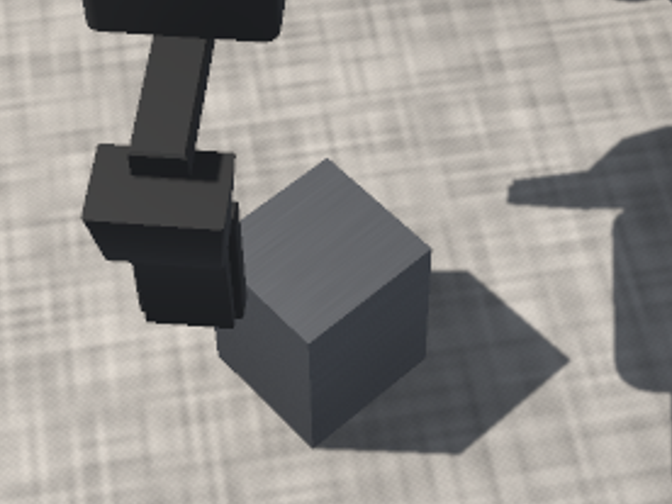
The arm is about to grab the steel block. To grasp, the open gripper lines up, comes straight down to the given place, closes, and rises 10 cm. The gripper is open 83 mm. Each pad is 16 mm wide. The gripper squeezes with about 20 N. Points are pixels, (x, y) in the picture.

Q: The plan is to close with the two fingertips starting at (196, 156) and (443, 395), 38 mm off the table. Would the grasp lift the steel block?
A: Yes
